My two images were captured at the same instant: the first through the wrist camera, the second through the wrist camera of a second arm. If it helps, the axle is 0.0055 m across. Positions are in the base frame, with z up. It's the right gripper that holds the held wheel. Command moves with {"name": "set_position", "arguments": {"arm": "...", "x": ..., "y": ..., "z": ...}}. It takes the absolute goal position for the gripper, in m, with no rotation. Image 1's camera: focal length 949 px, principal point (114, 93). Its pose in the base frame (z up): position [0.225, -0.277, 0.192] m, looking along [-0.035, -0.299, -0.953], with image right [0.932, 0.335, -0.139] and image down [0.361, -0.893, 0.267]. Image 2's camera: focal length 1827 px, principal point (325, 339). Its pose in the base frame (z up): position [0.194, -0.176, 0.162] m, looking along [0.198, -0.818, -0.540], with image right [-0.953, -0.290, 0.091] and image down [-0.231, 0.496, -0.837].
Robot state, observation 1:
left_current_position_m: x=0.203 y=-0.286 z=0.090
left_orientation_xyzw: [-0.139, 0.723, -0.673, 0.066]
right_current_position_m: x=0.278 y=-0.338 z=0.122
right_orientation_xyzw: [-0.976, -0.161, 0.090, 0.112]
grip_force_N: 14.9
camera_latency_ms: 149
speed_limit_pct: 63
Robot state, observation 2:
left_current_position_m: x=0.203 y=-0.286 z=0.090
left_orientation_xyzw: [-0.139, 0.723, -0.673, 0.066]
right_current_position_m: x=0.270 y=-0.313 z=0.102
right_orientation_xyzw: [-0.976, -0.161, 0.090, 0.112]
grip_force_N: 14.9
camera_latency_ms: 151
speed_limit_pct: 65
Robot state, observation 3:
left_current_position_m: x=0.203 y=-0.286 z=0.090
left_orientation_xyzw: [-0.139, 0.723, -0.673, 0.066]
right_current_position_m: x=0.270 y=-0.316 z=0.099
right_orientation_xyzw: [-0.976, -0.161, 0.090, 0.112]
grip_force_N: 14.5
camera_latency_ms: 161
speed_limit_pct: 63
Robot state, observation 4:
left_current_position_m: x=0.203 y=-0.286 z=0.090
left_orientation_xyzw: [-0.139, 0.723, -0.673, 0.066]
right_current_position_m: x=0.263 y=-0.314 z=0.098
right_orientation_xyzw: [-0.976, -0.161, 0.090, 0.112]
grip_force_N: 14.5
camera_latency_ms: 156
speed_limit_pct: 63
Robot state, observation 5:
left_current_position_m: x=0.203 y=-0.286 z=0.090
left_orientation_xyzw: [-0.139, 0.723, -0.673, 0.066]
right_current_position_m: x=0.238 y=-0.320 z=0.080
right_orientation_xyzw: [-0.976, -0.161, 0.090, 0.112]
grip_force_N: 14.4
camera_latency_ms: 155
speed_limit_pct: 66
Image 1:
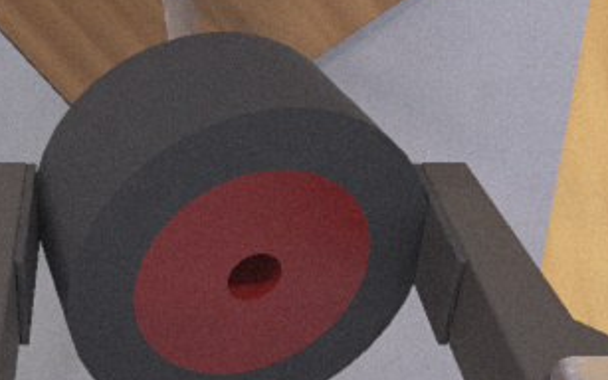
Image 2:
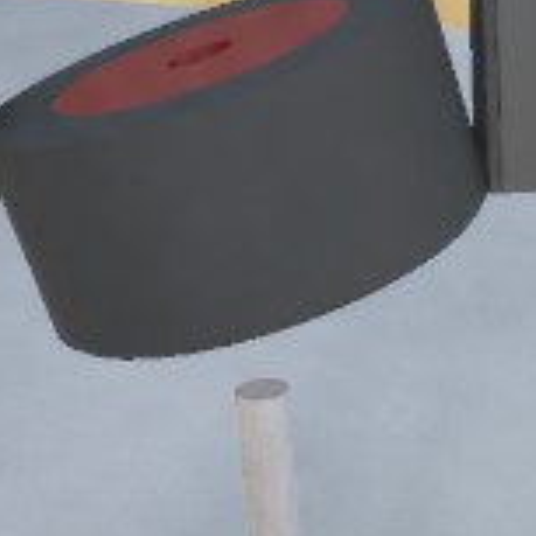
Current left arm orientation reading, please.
[-0.139, 0.723, -0.673, 0.066]
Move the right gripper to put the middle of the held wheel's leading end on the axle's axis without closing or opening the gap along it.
{"name": "set_position", "arguments": {"arm": "right", "x": 0.239, "y": -0.318, "z": 0.080}}
